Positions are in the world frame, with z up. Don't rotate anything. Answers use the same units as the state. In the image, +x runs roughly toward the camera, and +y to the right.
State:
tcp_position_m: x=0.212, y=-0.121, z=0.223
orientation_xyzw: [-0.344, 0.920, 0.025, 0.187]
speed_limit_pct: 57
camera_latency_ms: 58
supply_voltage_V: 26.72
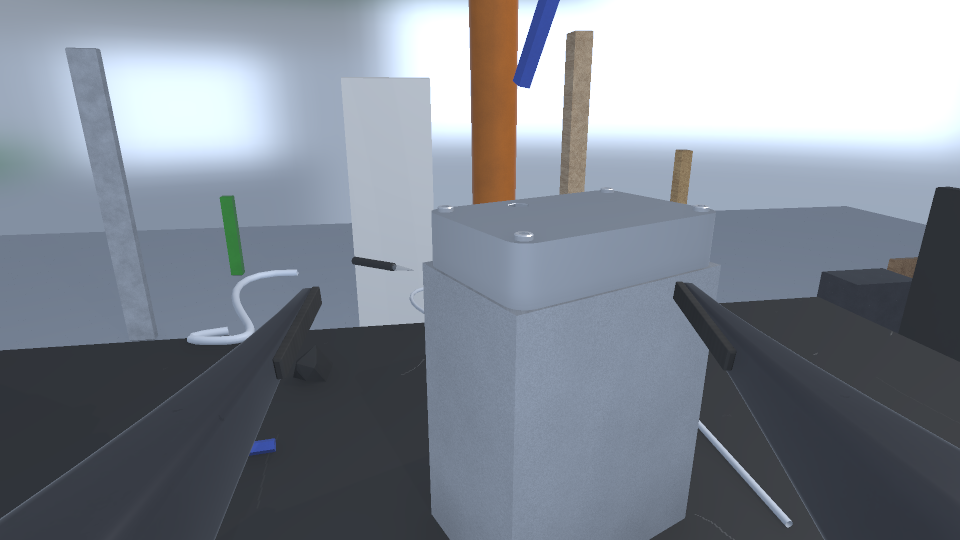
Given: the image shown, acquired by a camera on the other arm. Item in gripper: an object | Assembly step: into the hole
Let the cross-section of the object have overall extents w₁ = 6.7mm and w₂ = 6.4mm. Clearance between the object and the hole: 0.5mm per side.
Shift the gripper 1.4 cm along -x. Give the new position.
x=0.198, y=-0.121, z=0.223
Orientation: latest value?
[-0.344, 0.920, 0.025, 0.187]
